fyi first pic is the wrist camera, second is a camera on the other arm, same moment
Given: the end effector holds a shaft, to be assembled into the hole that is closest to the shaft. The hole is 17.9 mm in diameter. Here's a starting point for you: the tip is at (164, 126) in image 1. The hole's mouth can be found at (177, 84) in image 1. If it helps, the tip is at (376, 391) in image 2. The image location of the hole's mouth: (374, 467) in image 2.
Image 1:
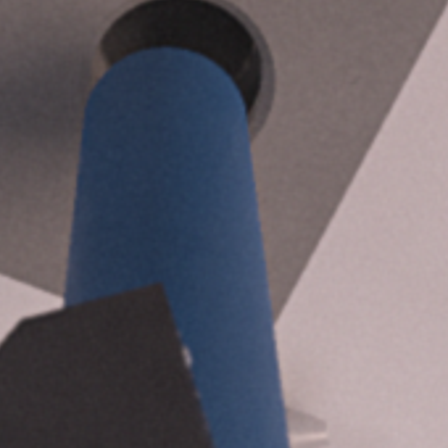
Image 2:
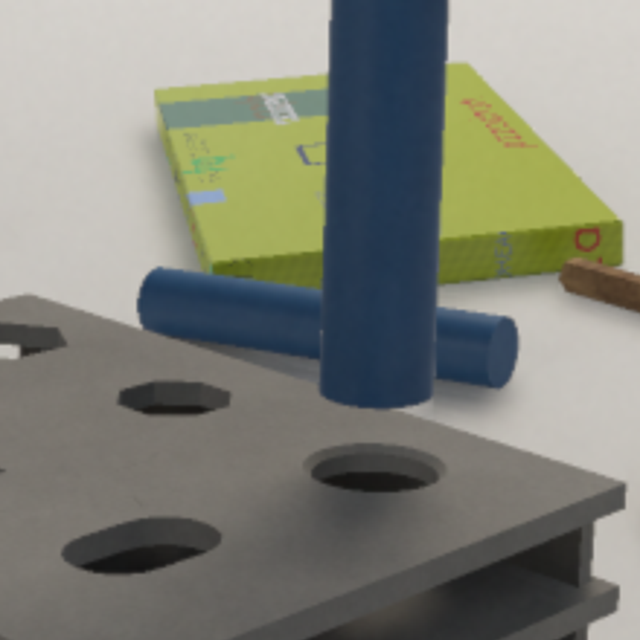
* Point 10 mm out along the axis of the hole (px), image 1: (177, 119)
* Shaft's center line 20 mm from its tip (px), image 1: (165, 212)
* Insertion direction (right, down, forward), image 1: [0.01, -0.50, 0.87]
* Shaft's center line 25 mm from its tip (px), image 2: (382, 215)
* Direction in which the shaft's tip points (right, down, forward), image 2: [-0.04, 0.97, 0.23]
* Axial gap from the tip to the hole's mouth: 11.4 mm
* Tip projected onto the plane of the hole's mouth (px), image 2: (373, 469)
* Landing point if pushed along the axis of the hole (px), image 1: (165, 85)
